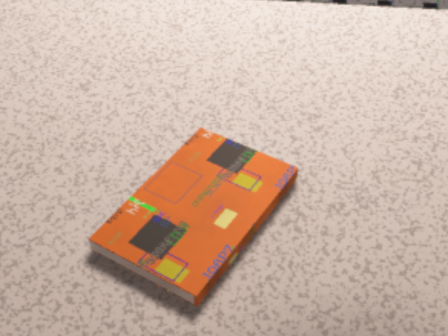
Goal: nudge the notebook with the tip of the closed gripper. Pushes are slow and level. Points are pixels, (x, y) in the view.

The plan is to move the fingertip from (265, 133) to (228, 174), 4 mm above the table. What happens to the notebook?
It slides along with almost no turn.
